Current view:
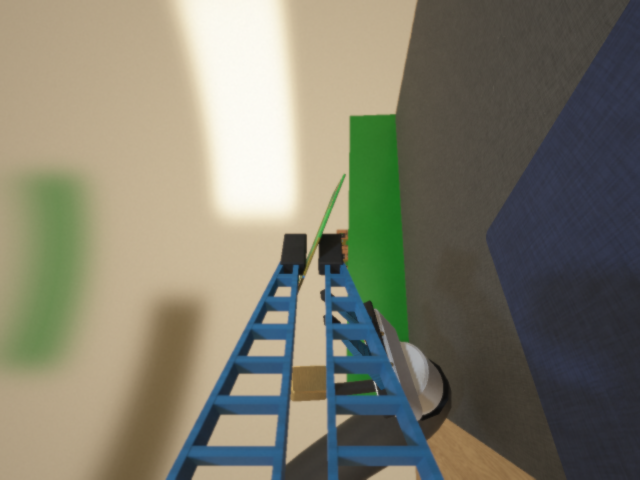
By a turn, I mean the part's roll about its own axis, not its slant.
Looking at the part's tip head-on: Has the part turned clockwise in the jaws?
No

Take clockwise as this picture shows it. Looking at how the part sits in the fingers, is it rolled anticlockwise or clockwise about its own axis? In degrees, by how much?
Clockwise, 21.9 deg

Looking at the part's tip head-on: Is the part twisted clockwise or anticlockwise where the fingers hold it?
Anticlockwise

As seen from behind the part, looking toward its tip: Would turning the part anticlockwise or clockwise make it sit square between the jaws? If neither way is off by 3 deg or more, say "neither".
Anticlockwise
